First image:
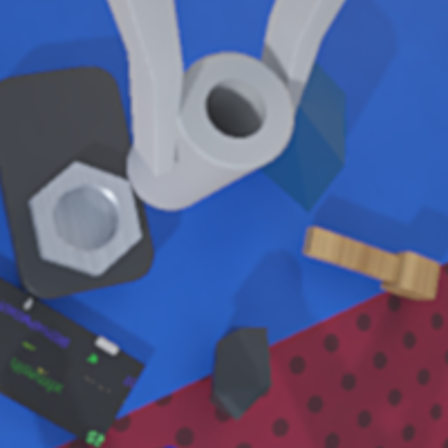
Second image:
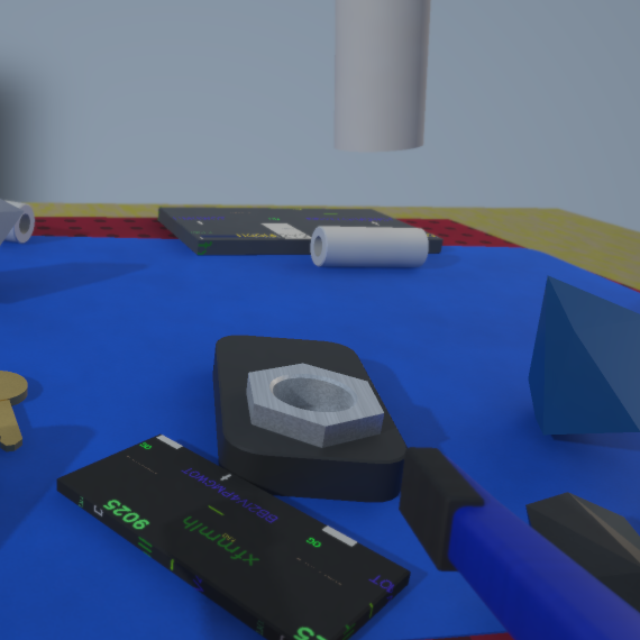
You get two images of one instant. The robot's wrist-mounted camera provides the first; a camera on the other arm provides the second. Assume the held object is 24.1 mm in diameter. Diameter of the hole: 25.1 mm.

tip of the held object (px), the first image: (169, 168)
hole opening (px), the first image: (87, 217)
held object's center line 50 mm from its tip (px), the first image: (215, 127)
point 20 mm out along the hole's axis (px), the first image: (99, 210)
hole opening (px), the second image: (313, 391)
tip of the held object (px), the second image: (378, 145)
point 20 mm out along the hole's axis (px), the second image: (322, 332)
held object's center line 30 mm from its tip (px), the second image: (381, 30)
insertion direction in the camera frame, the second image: [-0.07, 0.93, 0.35]
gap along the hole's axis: 75.5 mm
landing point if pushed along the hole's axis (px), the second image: (338, 390)
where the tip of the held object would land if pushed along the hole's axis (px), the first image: (106, 207)
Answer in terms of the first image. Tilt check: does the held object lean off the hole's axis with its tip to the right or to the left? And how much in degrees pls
right, 8 degrees
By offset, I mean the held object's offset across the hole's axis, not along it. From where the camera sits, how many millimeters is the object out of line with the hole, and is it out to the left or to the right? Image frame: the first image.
7.5 mm, to the right
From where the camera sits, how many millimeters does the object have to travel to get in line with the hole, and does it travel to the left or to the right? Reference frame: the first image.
7.5 mm, to the left
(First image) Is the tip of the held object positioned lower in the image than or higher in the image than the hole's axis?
higher
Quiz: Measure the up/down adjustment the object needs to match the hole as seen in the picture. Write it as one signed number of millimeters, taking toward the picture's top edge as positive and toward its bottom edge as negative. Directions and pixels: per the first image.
-4.4 mm
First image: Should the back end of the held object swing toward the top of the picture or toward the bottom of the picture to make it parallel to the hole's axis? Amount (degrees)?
up, 2 degrees
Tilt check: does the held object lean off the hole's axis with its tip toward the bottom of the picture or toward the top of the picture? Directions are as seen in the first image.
up
